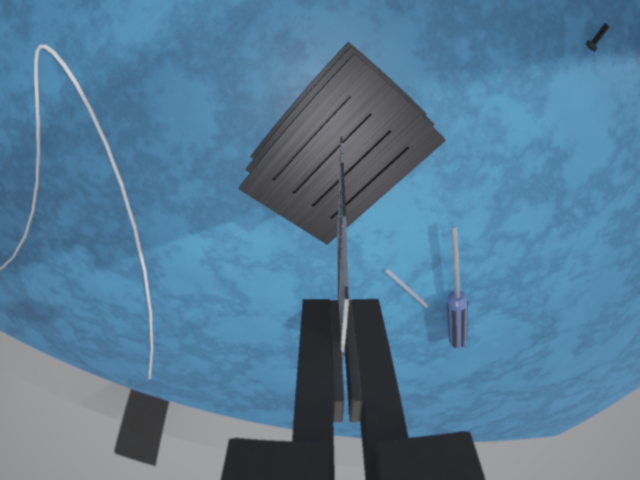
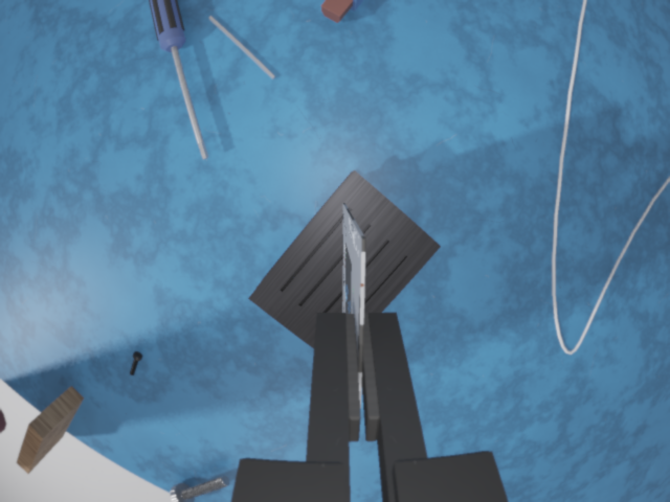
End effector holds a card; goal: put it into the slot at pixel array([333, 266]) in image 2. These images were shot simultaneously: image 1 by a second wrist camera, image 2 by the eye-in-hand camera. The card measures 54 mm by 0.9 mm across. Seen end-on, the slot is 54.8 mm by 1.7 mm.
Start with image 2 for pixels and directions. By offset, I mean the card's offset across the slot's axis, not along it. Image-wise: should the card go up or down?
Down
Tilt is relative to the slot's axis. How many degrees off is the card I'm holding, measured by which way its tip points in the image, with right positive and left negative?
-2°
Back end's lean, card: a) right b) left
a
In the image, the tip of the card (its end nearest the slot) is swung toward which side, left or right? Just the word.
left
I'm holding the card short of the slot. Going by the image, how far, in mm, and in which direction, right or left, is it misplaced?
4.7 mm, right
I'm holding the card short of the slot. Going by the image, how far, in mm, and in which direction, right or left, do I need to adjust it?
4.7 mm, left
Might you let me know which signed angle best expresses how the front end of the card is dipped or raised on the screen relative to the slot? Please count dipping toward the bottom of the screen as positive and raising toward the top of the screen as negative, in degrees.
-2°
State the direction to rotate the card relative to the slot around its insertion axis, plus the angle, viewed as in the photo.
clockwise, 40°
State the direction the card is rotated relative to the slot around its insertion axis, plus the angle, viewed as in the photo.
counterclockwise, 40°
